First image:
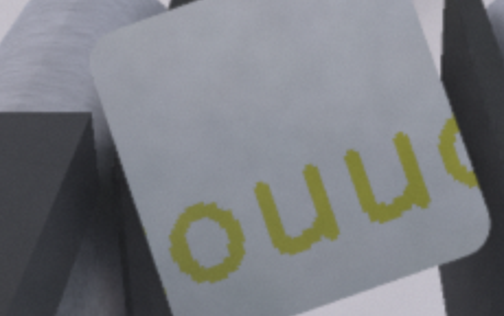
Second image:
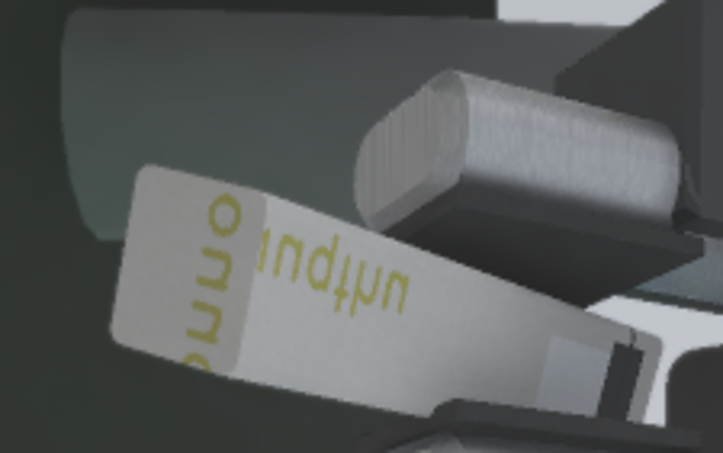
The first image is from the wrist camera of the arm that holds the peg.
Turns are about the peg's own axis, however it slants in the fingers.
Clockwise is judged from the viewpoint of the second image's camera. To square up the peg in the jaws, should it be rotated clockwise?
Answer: no
